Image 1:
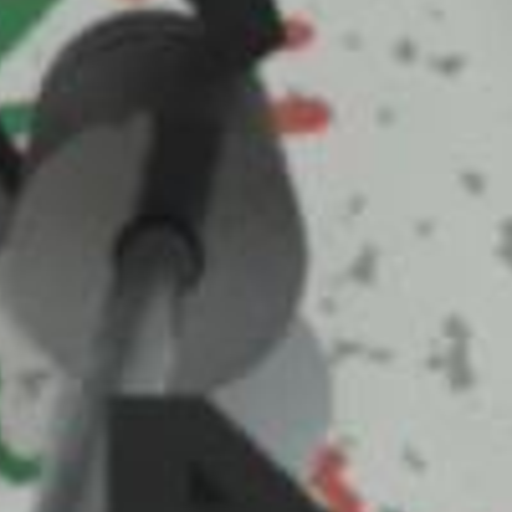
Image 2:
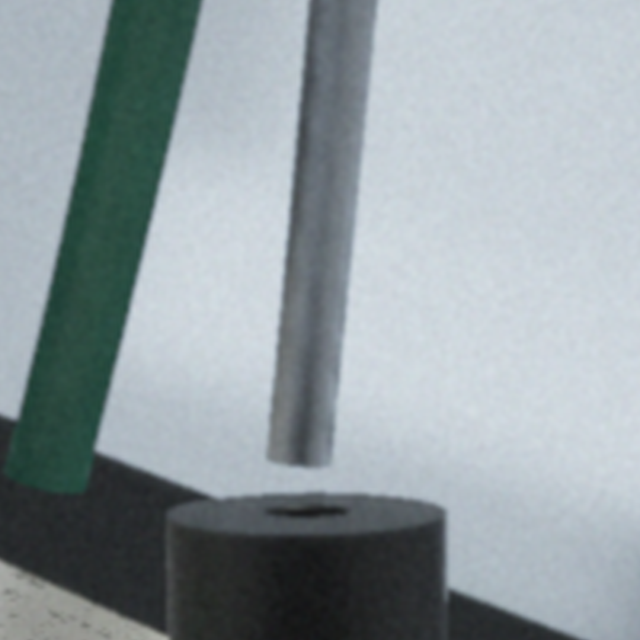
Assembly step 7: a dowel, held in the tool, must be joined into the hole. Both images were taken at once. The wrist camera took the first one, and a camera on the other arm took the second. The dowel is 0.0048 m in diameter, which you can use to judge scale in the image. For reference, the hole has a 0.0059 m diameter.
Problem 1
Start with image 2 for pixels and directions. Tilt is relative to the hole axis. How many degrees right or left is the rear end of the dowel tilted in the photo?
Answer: 6° right.

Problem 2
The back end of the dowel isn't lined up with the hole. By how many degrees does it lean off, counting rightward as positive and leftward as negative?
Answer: +6°

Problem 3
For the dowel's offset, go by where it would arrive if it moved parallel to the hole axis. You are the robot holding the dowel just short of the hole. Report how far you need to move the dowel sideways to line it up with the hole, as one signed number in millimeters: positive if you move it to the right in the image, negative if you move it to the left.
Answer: +0.6 mm

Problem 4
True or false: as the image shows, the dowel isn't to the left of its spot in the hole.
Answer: False

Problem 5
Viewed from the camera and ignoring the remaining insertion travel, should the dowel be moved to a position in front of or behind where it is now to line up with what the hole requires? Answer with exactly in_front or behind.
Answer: behind

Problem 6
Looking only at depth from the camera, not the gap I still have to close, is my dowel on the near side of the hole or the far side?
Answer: It's on the near side.

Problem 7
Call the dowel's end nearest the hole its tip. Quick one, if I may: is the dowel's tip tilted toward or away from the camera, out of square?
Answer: Away

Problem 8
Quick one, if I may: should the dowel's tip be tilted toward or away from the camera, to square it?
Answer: Toward

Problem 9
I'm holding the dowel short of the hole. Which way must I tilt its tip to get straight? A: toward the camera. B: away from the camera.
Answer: A
